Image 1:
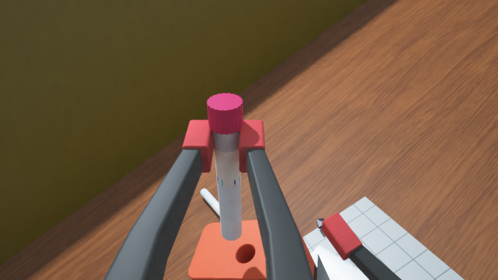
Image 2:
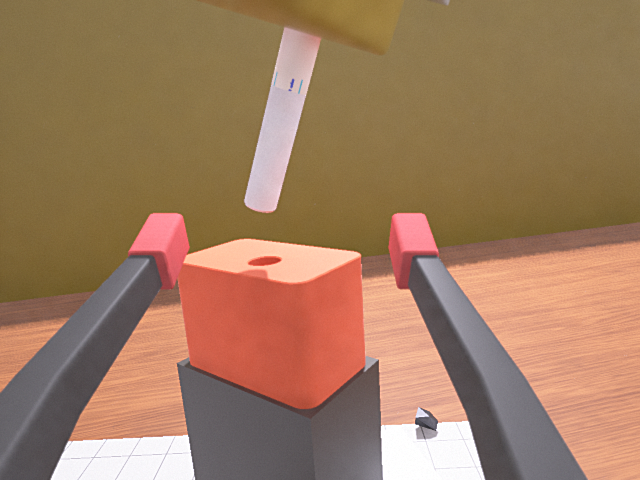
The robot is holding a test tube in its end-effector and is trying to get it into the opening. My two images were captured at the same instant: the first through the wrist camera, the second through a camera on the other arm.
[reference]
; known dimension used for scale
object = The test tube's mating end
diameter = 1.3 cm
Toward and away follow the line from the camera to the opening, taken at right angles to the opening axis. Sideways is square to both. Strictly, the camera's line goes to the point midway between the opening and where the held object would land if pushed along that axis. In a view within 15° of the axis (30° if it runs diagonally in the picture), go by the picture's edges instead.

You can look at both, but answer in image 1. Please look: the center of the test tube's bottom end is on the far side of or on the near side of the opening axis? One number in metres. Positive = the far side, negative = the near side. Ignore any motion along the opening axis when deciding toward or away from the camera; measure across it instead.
0.0004
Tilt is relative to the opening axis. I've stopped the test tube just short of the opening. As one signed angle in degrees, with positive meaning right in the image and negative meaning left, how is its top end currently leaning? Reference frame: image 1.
19°
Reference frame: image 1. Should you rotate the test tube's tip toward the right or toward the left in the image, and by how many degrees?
Toward the right, 19°
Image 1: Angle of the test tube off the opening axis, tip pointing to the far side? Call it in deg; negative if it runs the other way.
12
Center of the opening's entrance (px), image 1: x=245, y=253
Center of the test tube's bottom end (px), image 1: x=231, y=233
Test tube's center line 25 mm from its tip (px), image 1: x=230, y=206
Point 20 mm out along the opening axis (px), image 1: x=233, y=236
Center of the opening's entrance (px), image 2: x=264, y=260
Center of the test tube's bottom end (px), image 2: x=259, y=206
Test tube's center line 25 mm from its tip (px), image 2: x=274, y=146
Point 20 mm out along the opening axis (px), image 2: x=259, y=213
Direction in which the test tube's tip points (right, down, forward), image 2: [-0.28, 0.88, 0.37]
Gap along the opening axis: 0.0226 m
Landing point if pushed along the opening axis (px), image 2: x=265, y=260
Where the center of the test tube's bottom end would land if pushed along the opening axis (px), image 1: x=245, y=252
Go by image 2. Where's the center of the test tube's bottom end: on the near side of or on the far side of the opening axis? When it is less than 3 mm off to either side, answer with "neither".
neither
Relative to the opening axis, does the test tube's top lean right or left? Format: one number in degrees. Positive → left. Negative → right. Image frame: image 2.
-18
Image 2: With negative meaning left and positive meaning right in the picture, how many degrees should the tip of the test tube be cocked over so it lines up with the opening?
18°
